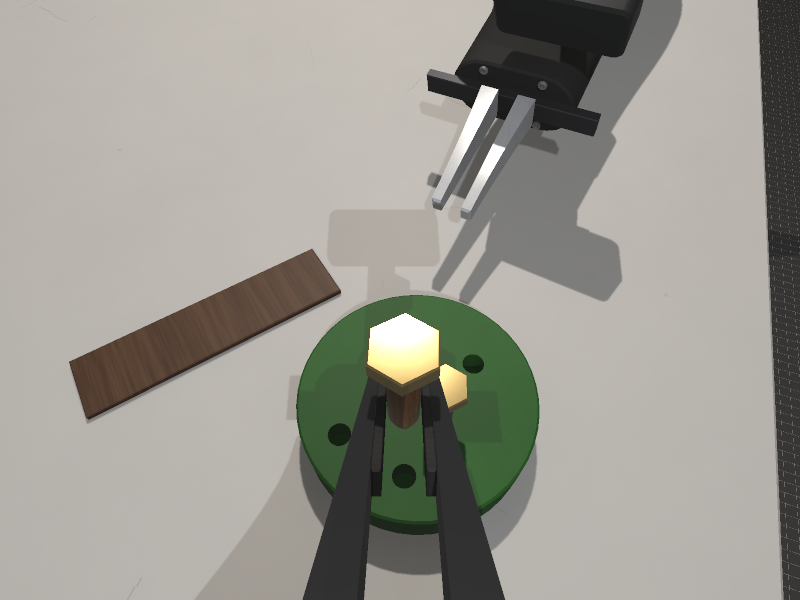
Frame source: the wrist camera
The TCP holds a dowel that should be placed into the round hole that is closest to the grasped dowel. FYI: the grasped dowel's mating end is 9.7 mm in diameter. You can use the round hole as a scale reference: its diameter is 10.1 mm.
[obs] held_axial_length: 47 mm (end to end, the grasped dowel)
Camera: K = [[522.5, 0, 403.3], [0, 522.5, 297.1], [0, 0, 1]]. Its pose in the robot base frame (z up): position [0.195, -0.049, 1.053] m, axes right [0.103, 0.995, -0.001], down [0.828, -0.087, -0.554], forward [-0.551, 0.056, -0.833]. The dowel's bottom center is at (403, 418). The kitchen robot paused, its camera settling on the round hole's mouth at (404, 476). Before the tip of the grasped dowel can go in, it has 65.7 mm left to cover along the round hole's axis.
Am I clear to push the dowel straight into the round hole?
Yes. It's lined up and straight, so guide it straight in.
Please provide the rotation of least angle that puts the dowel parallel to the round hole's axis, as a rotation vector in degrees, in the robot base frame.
[0, 0, 0]
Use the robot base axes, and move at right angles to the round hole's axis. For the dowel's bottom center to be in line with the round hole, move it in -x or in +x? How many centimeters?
0.0 cm
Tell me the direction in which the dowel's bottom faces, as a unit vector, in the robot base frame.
[0.00, 0.00, -1.00]
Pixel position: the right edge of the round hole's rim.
(416, 476)
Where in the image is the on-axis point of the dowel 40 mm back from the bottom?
(403, 359)
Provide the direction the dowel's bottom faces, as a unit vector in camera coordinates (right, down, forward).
[0.00, 0.55, 0.83]
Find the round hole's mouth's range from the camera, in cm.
22.8 cm
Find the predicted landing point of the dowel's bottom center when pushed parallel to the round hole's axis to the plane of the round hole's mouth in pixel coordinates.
(404, 475)
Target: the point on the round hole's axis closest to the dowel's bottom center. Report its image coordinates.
(403, 418)
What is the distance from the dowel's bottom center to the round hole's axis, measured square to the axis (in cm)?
0.0 cm
